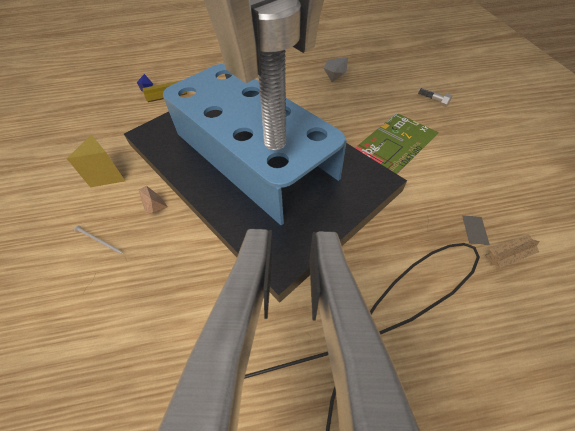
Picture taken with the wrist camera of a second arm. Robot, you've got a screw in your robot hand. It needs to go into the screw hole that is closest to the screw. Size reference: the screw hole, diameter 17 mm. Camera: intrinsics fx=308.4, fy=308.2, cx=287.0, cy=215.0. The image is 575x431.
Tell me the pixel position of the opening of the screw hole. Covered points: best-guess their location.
(277, 160)
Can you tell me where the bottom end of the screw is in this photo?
(275, 142)
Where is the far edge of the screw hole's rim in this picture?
(277, 152)
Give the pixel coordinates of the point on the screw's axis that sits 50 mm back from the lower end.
(272, 76)
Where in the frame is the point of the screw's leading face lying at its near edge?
(275, 150)
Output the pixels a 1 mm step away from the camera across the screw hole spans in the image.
0.9
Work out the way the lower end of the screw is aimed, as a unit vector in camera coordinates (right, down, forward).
[0.00, 0.57, 0.82]
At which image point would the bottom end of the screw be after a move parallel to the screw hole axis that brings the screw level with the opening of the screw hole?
(276, 162)
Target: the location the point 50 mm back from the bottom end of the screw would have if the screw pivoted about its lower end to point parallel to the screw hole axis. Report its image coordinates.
(269, 75)
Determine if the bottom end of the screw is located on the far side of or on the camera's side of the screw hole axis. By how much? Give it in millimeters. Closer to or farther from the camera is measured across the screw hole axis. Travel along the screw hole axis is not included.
camera's side, 1.9 mm
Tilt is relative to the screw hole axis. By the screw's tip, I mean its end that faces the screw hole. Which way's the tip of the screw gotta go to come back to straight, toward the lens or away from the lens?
Toward
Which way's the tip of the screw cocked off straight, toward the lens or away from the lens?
Away
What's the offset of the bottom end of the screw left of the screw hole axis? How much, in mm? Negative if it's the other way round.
0.9
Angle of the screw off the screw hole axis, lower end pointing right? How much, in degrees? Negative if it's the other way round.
-1
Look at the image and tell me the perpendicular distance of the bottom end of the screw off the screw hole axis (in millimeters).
2.1 mm
